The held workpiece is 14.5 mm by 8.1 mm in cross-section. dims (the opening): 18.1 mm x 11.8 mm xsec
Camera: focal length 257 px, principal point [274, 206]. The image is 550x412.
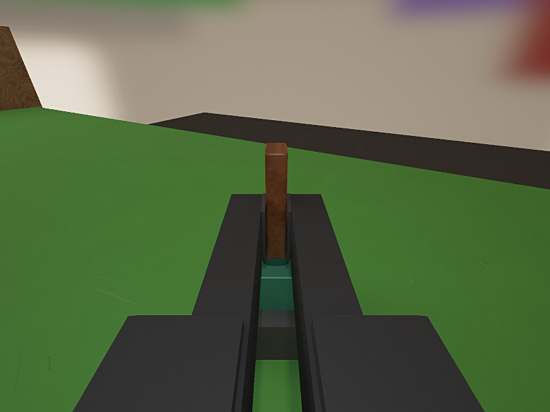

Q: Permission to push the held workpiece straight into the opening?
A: Yes. It's lined up and straight, so slide it straight in.

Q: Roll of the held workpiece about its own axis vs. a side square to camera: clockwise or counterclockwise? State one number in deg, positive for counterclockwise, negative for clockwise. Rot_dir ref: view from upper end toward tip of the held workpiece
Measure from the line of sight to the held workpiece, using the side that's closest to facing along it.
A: 0.3
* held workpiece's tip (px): [276, 248]
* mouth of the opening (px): [276, 252]
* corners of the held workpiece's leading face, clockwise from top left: [268, 240], [283, 240], [284, 258], [267, 258]
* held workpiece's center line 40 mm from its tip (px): [276, 166]
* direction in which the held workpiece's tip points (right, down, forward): [0.00, 0.87, 0.49]
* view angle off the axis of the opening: 50.5°
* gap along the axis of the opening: 1.7 mm
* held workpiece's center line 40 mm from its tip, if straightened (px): [276, 166]
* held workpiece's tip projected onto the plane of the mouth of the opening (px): [276, 251]
